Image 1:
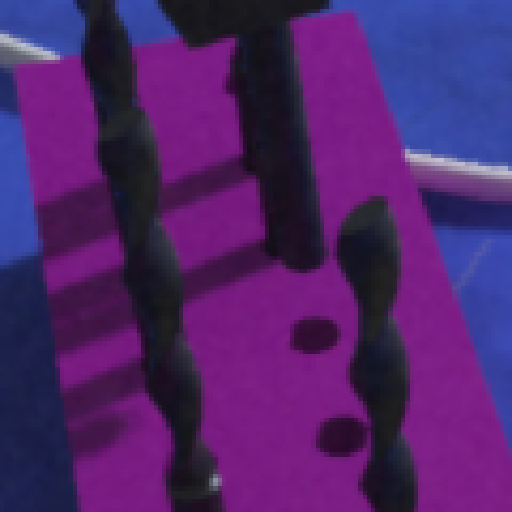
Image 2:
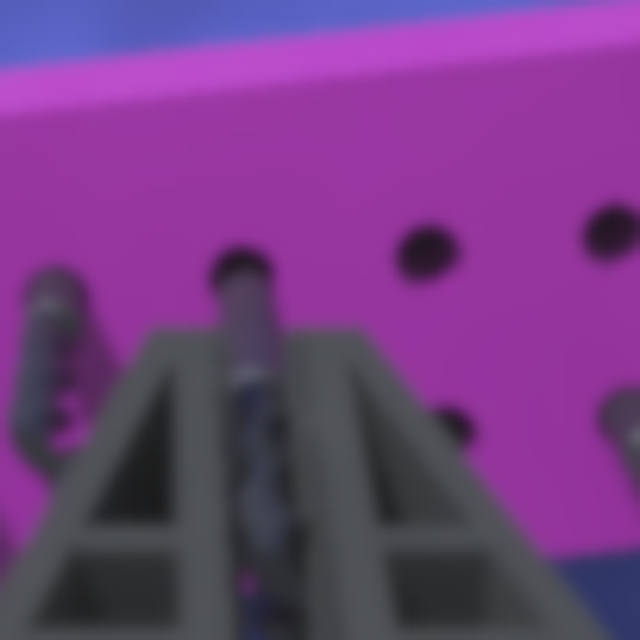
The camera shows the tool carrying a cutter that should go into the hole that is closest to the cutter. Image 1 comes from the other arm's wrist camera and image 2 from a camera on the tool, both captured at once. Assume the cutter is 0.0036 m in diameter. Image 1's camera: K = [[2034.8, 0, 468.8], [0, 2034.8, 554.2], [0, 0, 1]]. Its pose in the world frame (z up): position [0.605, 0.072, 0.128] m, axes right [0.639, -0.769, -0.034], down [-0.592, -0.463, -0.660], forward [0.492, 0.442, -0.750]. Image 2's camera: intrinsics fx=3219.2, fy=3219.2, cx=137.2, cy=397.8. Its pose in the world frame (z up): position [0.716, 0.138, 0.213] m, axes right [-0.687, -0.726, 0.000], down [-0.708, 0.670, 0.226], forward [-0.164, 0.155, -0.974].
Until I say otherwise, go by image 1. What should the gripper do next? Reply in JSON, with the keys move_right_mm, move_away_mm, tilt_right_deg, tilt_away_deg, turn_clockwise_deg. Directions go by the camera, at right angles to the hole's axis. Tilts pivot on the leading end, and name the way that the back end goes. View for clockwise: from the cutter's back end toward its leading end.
{"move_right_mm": -0.1, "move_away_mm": 0.1, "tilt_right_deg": 2, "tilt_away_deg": 0, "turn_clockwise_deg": 0}
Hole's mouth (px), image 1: [313, 335]
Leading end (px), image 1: [305, 260]
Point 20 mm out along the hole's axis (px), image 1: [287, 123]
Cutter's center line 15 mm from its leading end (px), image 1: [277, 93]
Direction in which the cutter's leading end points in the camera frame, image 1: [0.07, 0.66, 0.75]
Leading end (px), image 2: [247, 301]
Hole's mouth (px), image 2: [242, 278]
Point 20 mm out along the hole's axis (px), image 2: [253, 347]
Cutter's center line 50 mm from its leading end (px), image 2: [275, 566]
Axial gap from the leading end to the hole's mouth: 7.6 mm
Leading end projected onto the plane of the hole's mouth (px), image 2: [243, 277]
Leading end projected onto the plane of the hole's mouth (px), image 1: [314, 335]
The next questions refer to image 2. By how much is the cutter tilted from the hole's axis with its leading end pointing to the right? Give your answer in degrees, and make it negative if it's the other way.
0.5
